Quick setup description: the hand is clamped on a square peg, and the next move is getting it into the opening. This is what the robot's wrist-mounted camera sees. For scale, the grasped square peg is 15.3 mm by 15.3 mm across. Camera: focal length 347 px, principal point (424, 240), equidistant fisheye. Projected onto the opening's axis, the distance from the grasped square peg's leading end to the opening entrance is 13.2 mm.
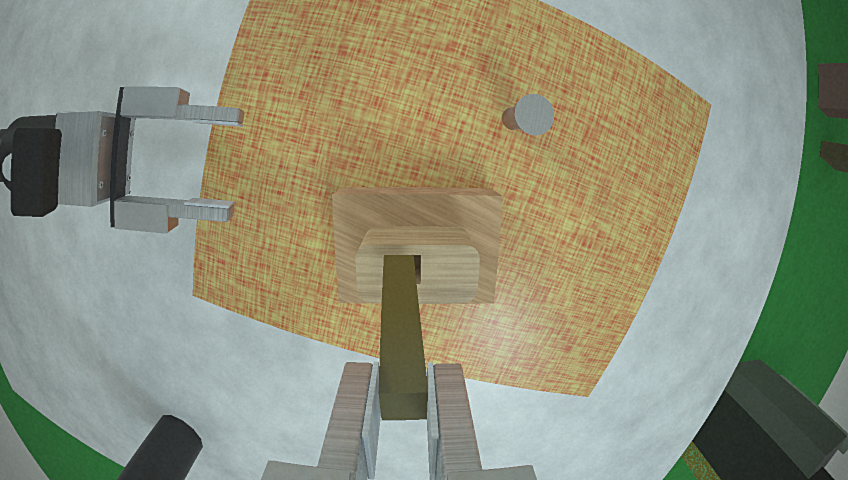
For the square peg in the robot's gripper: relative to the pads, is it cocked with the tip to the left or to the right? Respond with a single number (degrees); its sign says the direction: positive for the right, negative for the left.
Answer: -3
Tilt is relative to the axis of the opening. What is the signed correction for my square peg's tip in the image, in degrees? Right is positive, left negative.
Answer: 4°
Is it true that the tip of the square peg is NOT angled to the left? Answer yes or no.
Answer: no
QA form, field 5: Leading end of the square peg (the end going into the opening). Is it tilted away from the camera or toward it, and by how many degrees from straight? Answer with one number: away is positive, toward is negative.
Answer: -10°
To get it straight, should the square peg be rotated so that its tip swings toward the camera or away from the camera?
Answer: Away from the camera
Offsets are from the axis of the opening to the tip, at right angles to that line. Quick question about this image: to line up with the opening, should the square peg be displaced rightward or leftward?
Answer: It should be displaced rightward.
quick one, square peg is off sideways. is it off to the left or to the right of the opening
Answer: to the left
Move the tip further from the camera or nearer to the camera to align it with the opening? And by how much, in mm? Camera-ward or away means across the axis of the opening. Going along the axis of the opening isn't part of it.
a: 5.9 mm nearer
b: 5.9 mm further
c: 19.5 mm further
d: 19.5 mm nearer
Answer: b
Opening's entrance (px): (405, 269)
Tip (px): (398, 267)
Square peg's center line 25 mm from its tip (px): (399, 295)
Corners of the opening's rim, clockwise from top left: (389, 254), (421, 255), (420, 283), (390, 283)
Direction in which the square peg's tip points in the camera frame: [-0.08, -0.44, 0.89]
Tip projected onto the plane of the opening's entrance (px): (399, 259)
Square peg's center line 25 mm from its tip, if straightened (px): (396, 287)
